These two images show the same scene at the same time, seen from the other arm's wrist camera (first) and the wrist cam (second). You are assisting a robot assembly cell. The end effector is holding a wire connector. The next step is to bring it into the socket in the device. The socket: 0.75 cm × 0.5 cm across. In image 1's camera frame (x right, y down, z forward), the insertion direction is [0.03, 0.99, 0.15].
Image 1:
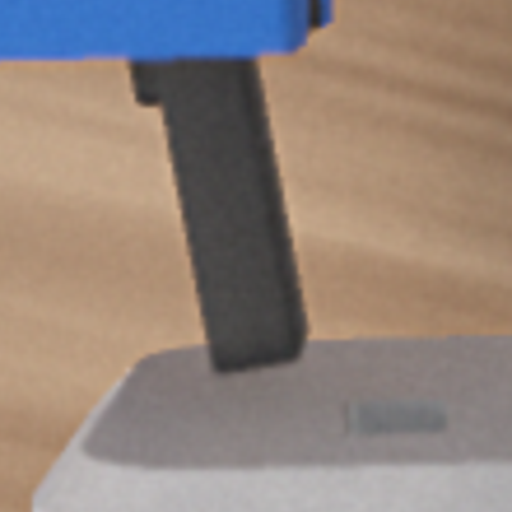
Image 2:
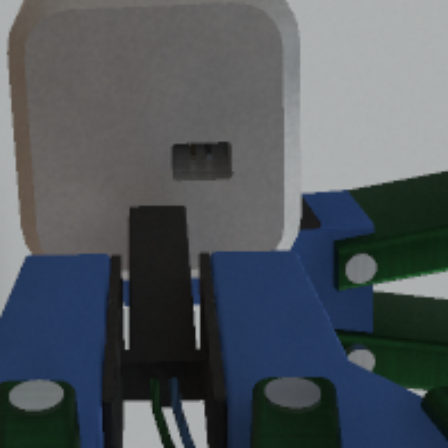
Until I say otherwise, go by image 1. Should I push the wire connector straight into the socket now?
No. Swing the wire connector's tail end 9° to the right, pivoting on its tip. Shift the wire connector 6.4 mm to the right and 6.1 mm toward the viewer. Then guide it straight in.

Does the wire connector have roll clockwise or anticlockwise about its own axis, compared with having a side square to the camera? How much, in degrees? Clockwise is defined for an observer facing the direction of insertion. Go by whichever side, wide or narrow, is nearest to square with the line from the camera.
7° clockwise
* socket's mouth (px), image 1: (395, 416)
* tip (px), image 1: (263, 356)
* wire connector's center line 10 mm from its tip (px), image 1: (225, 162)
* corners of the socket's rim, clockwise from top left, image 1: (346, 402), (446, 399), (446, 432), (340, 435)
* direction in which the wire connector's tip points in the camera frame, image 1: [0.18, 0.97, 0.15]
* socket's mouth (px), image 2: (202, 161)
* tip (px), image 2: (157, 220)
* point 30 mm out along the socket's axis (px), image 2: (216, 271)
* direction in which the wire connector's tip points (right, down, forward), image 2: [0.03, -0.43, 0.90]
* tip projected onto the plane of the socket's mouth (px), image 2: (157, 213)
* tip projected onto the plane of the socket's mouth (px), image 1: (264, 395)
